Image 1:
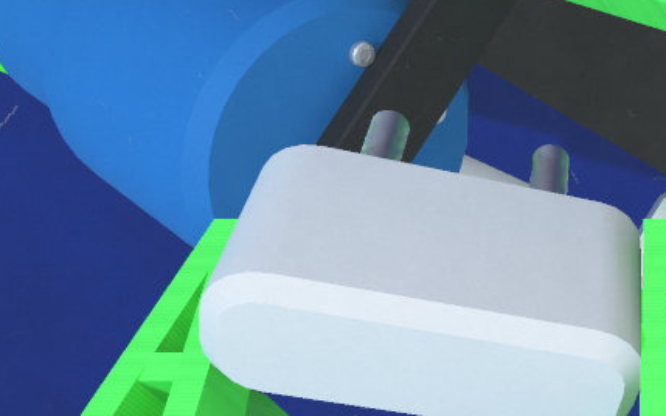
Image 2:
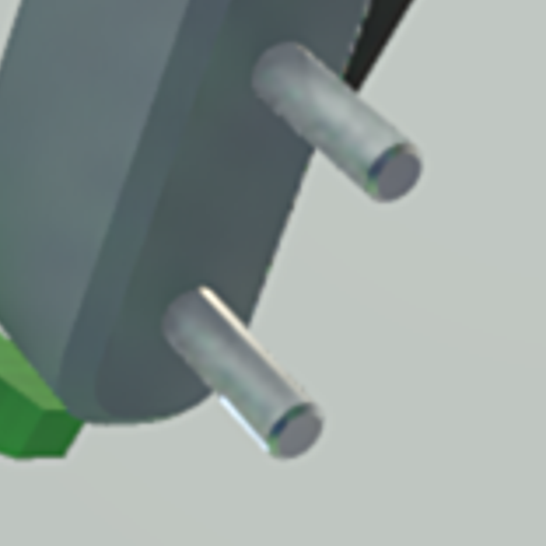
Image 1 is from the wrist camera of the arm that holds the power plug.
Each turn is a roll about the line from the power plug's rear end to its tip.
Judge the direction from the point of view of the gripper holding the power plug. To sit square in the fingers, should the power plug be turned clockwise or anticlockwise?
Anticlockwise

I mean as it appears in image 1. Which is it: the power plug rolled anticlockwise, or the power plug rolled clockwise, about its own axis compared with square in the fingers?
Clockwise
